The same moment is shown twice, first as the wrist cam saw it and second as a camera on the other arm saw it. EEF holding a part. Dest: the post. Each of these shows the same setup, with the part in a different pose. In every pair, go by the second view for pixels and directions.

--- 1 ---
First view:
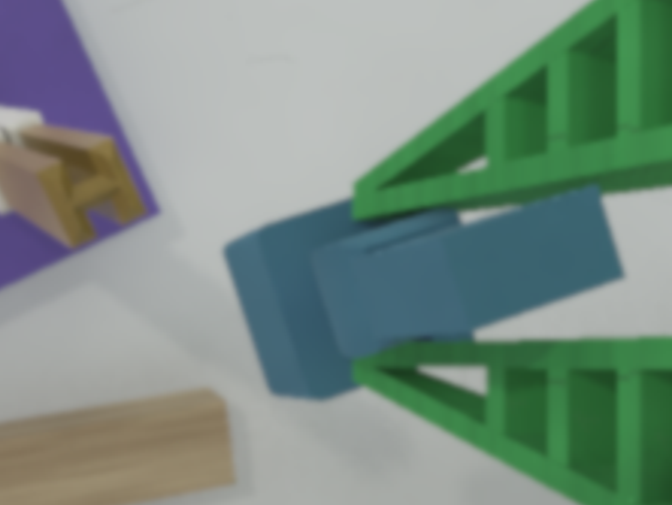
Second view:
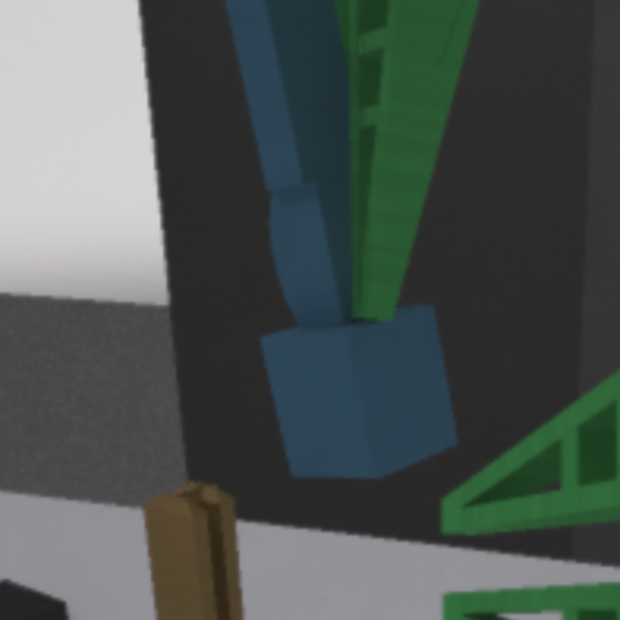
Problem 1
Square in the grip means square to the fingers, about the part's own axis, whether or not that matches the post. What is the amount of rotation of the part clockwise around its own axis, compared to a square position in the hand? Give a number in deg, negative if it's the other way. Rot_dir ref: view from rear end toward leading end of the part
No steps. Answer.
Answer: -18.7

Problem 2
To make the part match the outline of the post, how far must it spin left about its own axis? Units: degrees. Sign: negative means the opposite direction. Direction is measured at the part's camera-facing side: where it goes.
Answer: -8.4

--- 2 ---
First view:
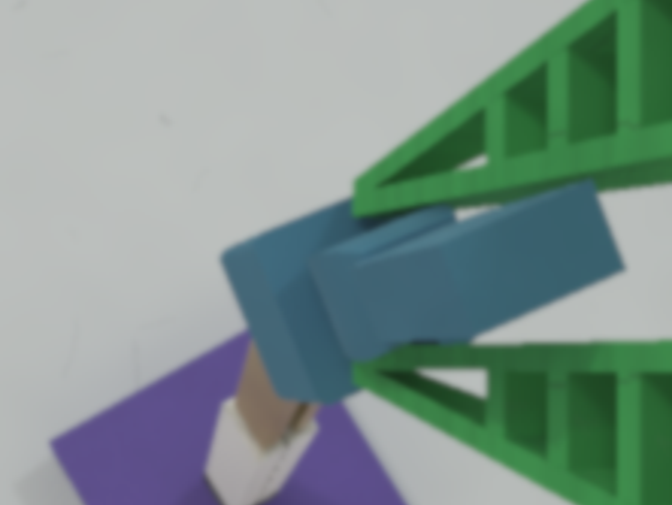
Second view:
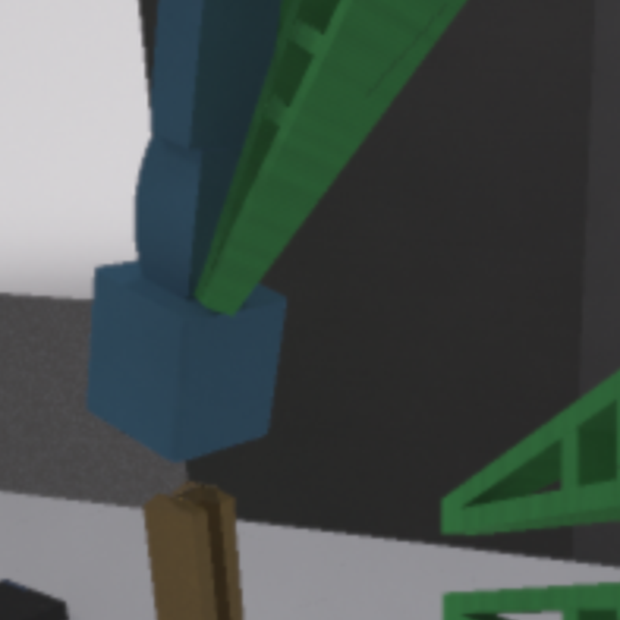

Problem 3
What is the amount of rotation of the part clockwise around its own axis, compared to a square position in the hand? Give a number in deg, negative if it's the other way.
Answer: -23.1

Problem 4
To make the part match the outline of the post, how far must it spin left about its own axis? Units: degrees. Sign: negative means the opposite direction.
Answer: -6.5

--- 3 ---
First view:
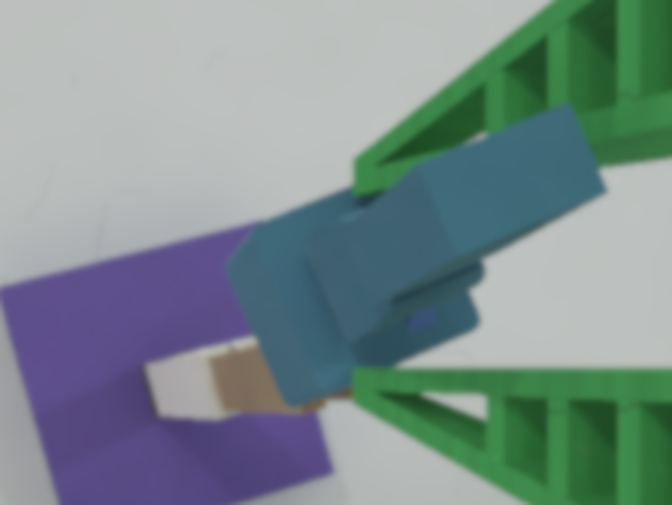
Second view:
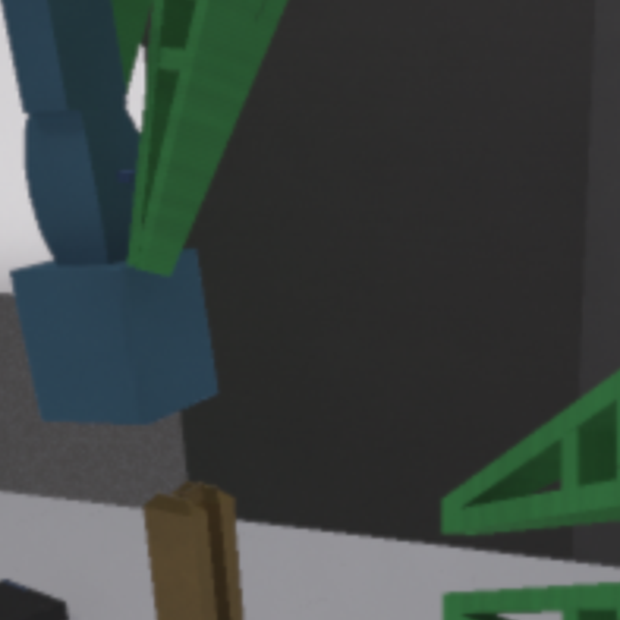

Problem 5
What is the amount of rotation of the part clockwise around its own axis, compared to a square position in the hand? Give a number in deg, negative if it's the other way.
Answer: -23.1

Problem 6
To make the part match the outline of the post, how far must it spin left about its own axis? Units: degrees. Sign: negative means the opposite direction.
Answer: 7.4
